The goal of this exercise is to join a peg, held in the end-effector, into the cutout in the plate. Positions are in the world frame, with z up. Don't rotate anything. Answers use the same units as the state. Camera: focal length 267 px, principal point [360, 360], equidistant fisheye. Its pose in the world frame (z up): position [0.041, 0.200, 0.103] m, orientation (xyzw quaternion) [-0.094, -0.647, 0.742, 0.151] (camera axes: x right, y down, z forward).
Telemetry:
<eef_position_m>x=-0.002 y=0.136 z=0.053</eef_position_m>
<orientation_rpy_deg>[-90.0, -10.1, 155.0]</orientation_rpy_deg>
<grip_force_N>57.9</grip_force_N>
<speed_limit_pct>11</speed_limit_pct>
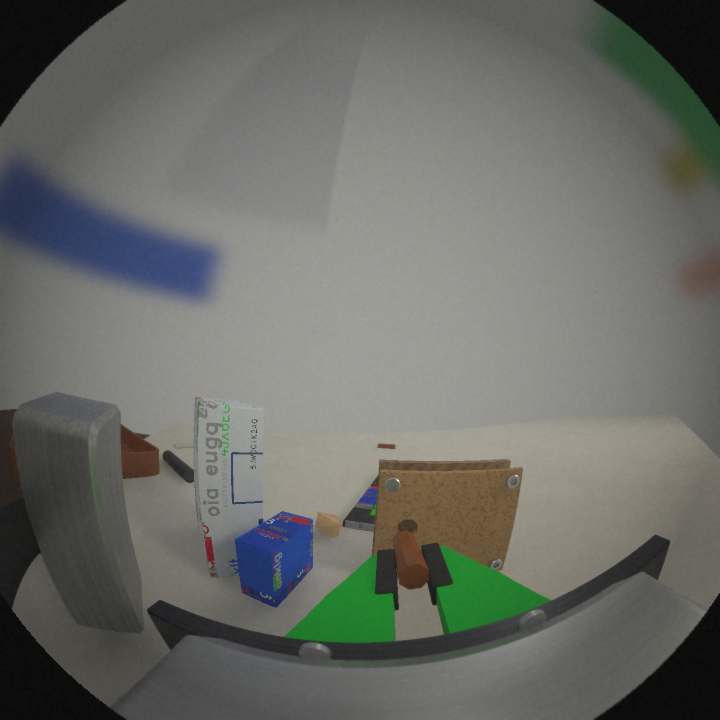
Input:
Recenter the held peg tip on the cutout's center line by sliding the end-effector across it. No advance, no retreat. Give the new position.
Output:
x=-0.005 y=0.137 z=0.050
